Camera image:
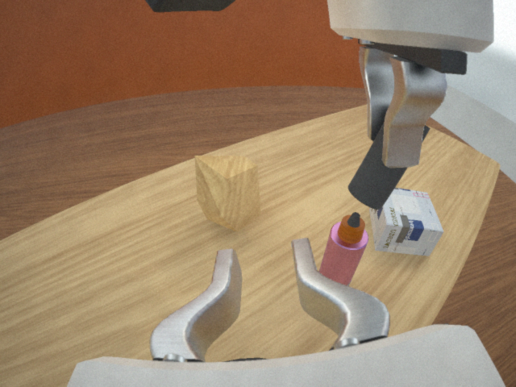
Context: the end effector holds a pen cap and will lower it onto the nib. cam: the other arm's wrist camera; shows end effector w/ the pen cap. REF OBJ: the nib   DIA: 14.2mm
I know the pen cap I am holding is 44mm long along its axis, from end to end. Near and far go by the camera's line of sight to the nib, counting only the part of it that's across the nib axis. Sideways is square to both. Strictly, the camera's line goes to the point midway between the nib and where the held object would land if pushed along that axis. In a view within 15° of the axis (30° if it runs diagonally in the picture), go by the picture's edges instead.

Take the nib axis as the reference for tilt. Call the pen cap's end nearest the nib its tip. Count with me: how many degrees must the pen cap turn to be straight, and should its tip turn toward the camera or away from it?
16 degrees, away from the camera.

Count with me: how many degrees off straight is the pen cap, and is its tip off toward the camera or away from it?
16 degrees, toward the camera.

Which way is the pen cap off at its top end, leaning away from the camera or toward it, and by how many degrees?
Away from the camera, 16°

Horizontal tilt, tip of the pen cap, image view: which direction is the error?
Left

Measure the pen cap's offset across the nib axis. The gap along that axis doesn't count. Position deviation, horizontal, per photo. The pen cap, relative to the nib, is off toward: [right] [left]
Right

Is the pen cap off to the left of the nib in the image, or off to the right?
It's off to the right.
